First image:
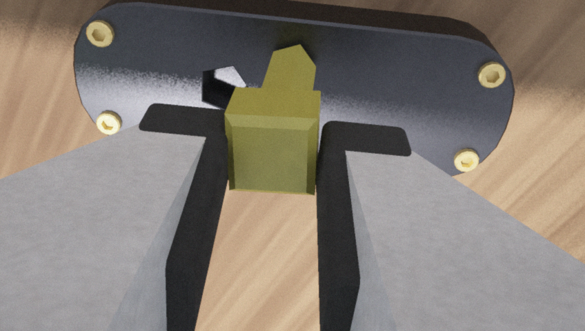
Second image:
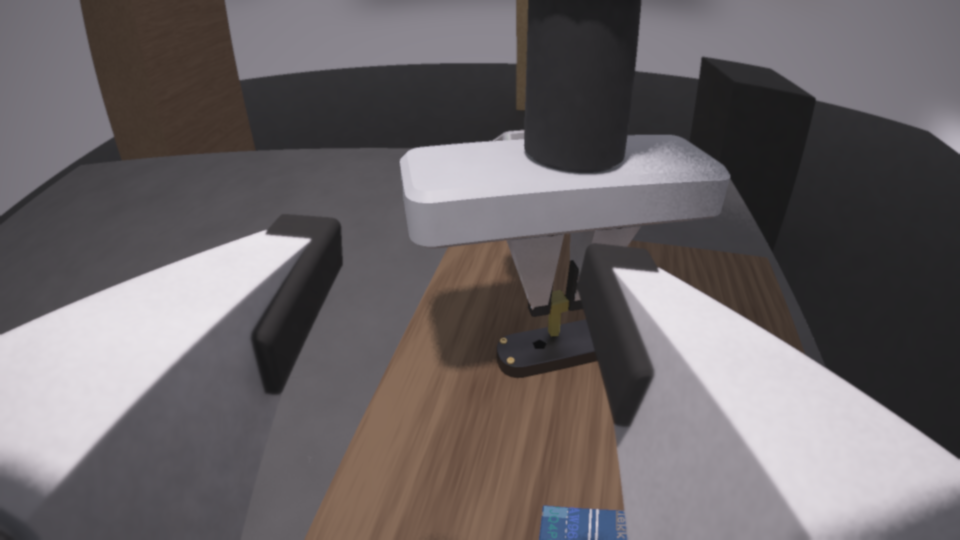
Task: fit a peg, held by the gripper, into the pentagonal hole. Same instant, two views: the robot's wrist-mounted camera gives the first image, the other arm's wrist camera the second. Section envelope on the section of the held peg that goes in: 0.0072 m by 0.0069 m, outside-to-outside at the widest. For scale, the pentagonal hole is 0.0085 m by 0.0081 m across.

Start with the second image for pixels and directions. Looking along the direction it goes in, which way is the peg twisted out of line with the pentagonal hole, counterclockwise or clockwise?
It's twisted 4° counterclockwise out of line.

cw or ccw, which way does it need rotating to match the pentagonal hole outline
cw

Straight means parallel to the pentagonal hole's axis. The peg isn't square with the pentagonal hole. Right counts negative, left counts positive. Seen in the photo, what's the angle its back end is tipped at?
2°

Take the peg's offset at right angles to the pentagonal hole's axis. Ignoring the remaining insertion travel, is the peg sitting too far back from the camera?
Yes.

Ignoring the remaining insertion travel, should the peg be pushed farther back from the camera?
No.

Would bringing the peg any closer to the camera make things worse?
No

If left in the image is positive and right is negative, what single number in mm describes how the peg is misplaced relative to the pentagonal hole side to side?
-8.0 mm

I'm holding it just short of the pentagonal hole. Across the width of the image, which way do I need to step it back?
To the left.
